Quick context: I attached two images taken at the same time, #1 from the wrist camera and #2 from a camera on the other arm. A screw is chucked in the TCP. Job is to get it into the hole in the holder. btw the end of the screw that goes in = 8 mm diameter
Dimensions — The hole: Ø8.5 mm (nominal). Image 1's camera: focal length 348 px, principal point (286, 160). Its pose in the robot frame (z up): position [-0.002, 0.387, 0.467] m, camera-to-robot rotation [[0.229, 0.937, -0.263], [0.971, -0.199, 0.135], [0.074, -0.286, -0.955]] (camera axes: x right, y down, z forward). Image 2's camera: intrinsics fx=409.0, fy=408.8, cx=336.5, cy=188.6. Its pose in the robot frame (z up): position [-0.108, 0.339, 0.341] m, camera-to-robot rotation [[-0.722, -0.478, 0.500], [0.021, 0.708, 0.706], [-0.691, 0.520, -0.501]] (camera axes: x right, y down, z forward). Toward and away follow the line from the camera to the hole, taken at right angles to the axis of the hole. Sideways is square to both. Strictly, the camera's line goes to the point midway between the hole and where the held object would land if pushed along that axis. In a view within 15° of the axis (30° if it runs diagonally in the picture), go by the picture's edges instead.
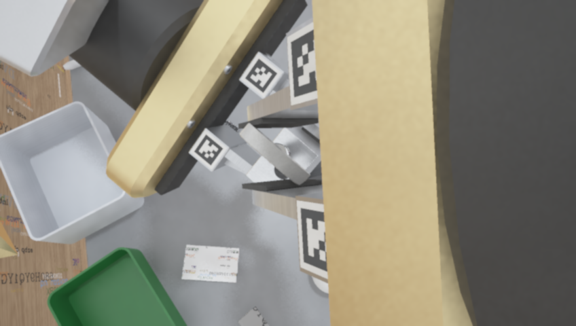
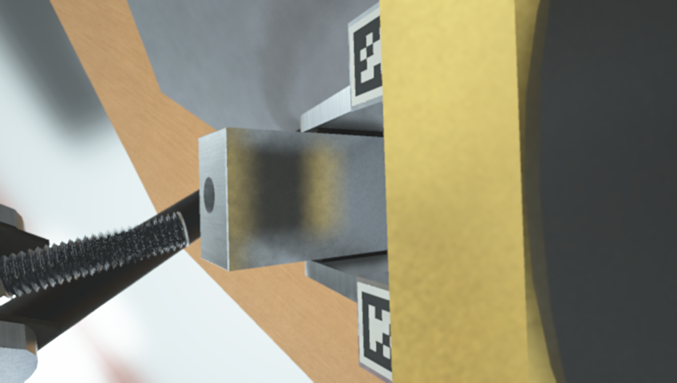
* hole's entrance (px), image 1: (283, 170)
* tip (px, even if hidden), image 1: (281, 153)
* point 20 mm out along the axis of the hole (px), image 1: (270, 177)
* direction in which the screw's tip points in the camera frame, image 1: [0.03, -0.02, 1.00]
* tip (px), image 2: (184, 228)
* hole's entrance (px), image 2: (208, 195)
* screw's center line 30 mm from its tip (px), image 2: (12, 275)
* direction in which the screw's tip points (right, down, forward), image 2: [0.86, -0.24, 0.46]
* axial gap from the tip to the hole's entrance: 6.7 mm
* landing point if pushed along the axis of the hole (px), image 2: (215, 226)
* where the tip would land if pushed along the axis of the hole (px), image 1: (285, 152)
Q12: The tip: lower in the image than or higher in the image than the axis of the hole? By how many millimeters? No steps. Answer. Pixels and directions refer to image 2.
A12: lower, 7.2 mm
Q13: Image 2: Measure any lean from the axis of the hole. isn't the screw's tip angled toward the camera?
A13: yes
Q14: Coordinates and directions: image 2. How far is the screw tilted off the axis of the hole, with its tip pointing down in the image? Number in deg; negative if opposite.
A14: -12
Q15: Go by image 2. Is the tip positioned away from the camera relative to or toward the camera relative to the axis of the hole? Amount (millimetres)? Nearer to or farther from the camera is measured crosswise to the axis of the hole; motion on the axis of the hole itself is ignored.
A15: toward, 4.0 mm
